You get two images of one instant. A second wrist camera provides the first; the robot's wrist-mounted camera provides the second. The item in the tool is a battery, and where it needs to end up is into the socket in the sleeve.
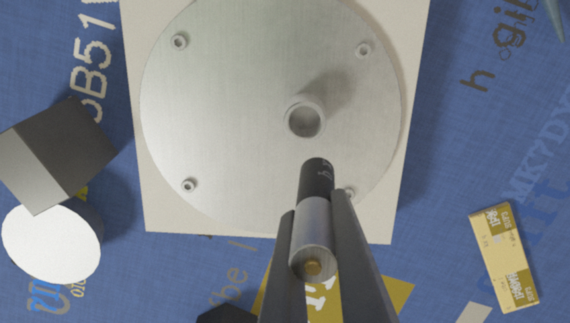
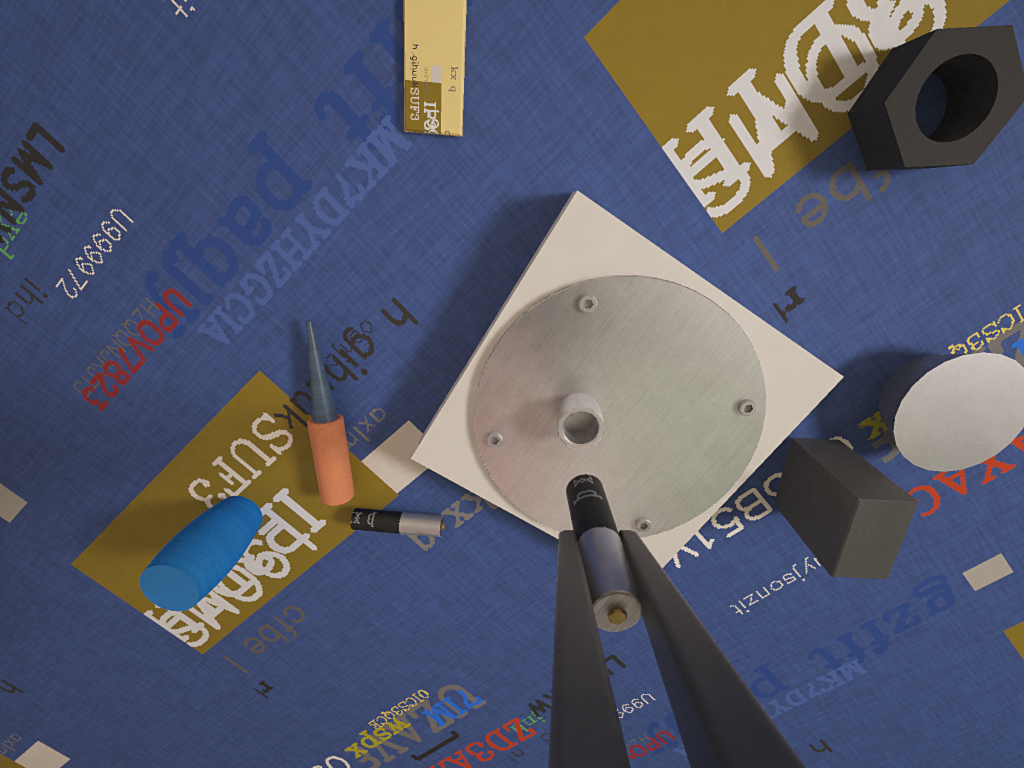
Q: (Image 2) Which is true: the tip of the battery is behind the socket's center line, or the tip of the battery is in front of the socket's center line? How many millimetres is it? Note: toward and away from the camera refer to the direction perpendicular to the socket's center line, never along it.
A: in front, 3.4 mm

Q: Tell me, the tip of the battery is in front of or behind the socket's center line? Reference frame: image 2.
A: in front

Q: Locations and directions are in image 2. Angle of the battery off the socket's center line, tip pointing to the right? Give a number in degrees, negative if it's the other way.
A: -3.1
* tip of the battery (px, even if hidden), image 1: (317, 172)
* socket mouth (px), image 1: (304, 122)
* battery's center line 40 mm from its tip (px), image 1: (313, 253)
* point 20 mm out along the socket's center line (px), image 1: (304, 140)
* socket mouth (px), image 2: (581, 429)
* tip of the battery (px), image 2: (584, 489)
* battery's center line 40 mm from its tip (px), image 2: (612, 597)
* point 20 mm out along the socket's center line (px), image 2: (586, 455)
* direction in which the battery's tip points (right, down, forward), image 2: [-0.02, -0.36, 0.93]
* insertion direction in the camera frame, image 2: [0.03, -0.36, 0.93]
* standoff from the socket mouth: 45.1 mm
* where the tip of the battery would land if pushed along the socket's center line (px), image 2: (573, 421)
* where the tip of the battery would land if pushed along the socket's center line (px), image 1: (314, 125)
